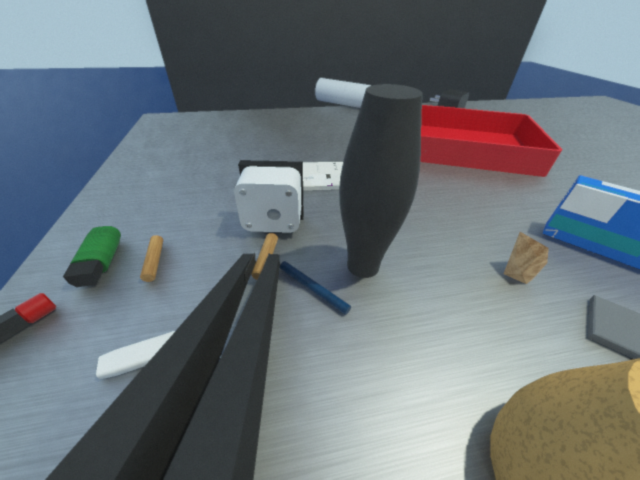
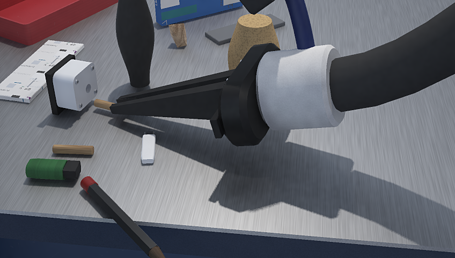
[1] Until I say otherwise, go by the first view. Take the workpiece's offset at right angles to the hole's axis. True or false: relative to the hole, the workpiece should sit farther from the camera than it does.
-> False
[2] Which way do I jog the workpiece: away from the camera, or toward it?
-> toward
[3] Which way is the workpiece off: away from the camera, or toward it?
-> away
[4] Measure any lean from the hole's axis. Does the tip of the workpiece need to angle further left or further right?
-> Further left
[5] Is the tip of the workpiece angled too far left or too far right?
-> Too far right
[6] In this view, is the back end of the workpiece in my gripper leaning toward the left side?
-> Yes
